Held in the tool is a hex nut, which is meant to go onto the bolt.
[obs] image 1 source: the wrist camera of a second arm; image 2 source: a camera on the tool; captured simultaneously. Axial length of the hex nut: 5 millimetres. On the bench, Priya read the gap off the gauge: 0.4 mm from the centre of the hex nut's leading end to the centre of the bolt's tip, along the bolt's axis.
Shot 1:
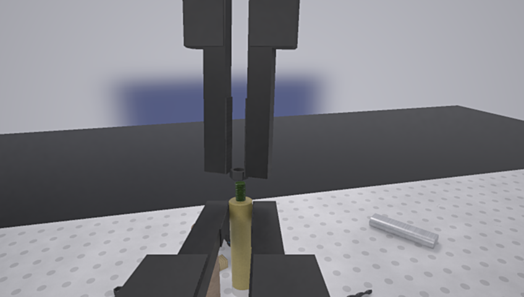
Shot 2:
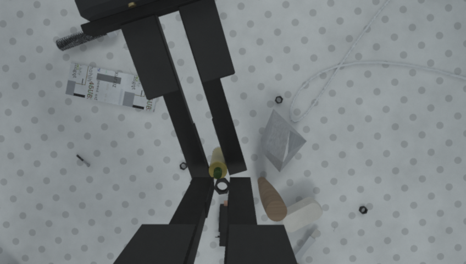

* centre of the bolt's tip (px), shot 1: (240, 182)
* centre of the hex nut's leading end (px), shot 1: (239, 178)
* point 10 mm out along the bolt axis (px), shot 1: (239, 165)
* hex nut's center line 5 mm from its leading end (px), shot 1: (239, 169)
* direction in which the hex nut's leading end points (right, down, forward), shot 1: [-0.03, 0.97, 0.23]
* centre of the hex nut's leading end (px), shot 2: (222, 184)
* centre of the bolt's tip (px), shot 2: (217, 175)
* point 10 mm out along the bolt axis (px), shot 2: (217, 179)
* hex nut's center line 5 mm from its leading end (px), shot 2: (222, 187)
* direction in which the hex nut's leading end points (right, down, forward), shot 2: [0.02, -0.15, 0.99]
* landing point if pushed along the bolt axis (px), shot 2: (222, 184)
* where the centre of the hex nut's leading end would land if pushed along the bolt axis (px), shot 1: (239, 178)

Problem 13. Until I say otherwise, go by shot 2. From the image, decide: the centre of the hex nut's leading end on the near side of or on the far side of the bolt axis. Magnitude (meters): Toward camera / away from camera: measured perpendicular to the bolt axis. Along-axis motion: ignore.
far side, 0.0066 m

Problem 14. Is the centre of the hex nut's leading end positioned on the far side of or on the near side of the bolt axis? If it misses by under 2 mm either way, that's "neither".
far side

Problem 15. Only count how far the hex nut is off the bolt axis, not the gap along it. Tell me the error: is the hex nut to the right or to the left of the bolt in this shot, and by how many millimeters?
To the right, 3.7 millimeters

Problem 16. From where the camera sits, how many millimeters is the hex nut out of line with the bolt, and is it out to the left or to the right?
3.7 mm, to the right
